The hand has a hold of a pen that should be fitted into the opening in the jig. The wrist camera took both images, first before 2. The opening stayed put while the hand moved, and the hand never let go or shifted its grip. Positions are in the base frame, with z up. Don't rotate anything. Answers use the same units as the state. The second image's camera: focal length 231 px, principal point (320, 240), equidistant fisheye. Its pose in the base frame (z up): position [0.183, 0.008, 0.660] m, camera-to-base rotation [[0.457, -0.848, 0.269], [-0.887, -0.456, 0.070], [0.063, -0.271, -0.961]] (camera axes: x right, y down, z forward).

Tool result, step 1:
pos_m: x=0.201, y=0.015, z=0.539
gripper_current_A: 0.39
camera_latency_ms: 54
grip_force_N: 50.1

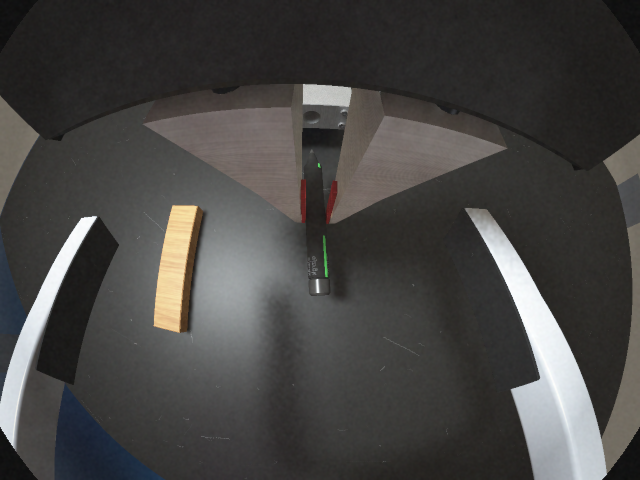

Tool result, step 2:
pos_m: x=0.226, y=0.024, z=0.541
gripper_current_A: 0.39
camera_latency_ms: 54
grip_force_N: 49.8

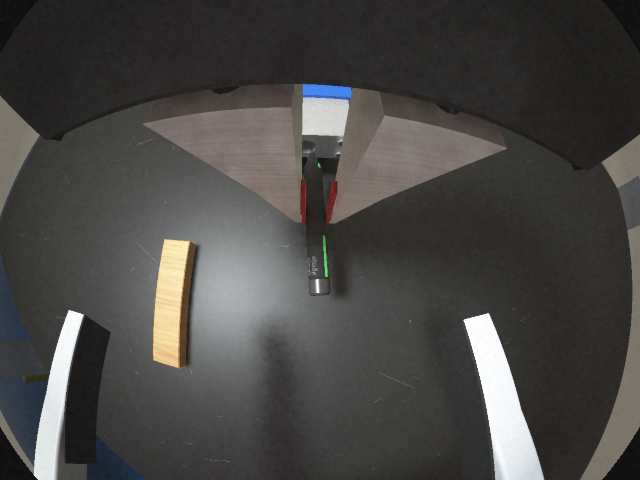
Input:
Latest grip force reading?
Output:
49.8 N
